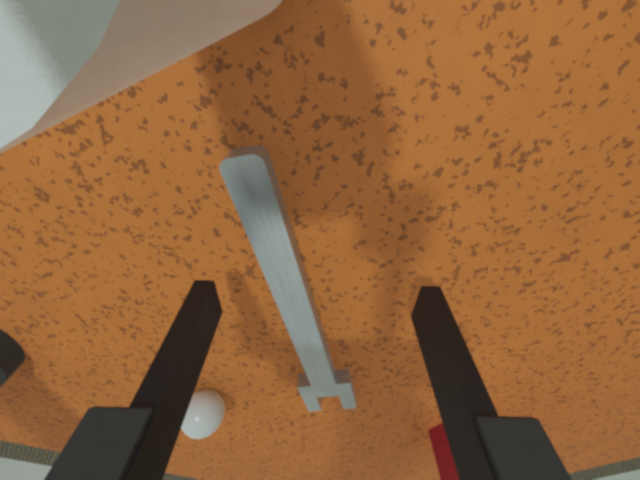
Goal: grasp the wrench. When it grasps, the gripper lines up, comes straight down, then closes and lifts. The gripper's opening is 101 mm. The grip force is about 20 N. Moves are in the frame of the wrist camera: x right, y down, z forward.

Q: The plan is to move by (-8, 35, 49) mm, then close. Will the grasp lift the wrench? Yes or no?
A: Yes

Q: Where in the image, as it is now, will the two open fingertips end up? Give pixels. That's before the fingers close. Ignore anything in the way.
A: (233, 332) and (380, 335)

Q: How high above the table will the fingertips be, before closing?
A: 6 mm
